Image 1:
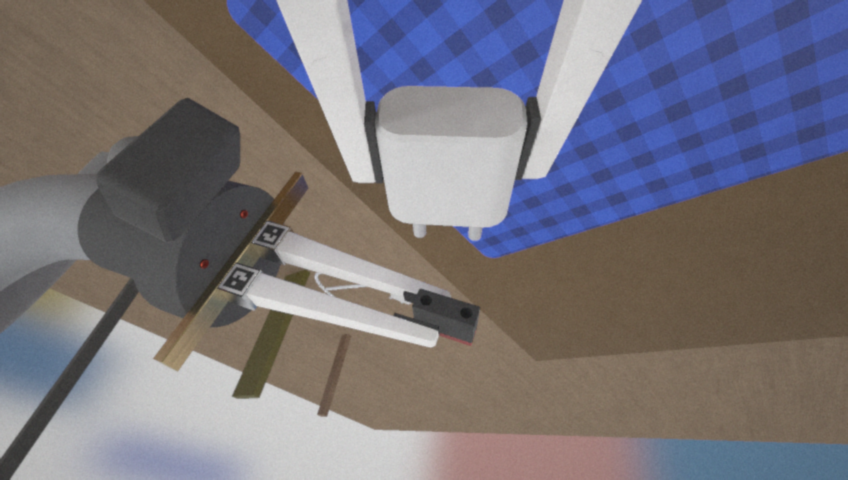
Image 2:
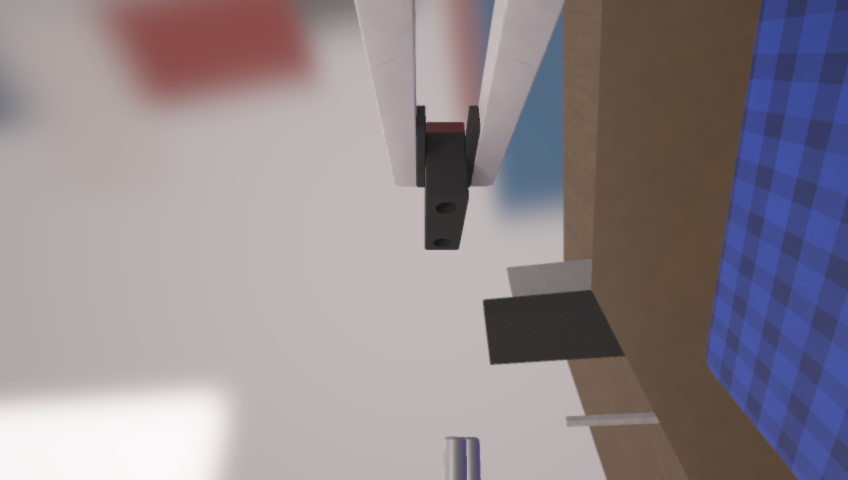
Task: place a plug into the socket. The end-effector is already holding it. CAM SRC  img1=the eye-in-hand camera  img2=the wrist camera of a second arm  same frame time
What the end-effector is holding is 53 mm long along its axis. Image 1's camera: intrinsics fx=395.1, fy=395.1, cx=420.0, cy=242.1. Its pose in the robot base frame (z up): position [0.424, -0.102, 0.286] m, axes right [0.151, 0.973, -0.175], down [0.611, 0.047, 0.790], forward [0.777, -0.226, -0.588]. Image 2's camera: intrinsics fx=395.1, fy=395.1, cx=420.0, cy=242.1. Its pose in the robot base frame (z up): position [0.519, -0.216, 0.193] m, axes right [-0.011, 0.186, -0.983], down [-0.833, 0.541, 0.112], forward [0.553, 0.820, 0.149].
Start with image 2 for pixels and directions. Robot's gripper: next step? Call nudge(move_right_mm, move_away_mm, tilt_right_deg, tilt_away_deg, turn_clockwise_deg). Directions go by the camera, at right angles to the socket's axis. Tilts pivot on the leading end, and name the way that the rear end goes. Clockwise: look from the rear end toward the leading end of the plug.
nudge(-2.6, 0.4, 2, -1, 15)
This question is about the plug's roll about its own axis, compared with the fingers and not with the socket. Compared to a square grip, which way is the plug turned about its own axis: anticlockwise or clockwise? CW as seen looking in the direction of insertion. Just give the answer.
Clockwise
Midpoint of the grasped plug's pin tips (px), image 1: [447, 234]
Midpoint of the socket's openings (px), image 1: [445, 306]
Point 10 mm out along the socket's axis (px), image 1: [446, 296]
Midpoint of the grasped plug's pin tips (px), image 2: [463, 436]
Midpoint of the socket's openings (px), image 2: [444, 226]
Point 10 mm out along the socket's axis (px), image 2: [445, 260]
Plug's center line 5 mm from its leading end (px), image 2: [463, 464]
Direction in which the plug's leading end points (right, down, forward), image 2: [0.03, -0.90, 0.44]
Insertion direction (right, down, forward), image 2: [0.00, -0.89, 0.45]
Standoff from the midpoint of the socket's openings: 50.9 mm
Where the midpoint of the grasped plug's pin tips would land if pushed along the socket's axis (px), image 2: [453, 225]
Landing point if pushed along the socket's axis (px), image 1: [446, 301]
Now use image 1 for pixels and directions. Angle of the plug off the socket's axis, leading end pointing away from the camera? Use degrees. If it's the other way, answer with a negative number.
2.2
